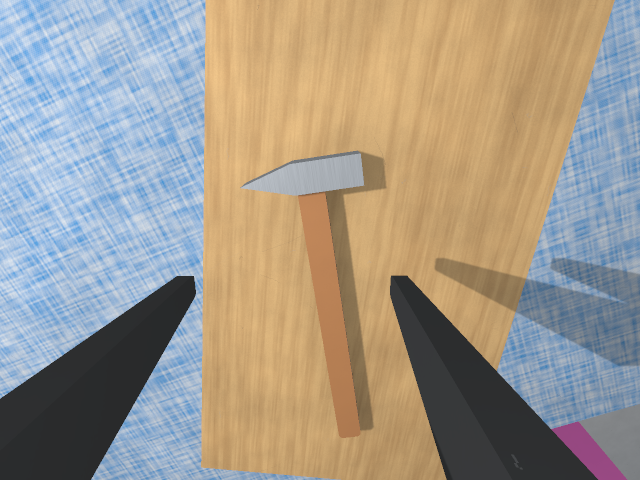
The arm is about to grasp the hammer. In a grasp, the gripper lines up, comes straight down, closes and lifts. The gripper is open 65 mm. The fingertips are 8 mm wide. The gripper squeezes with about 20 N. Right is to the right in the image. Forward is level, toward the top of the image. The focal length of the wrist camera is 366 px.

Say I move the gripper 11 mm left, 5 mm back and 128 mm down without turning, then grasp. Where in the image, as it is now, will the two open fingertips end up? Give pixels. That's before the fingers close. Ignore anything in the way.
(242, 207) and (339, 207)

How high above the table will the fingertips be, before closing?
11 mm

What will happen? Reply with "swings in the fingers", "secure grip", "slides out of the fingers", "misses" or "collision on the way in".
secure grip

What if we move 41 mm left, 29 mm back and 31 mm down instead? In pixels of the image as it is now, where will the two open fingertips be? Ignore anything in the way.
(131, 314) and (279, 314)

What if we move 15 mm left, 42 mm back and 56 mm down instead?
(210, 311) and (336, 311)

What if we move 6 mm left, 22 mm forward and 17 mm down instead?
(187, 208) and (368, 207)
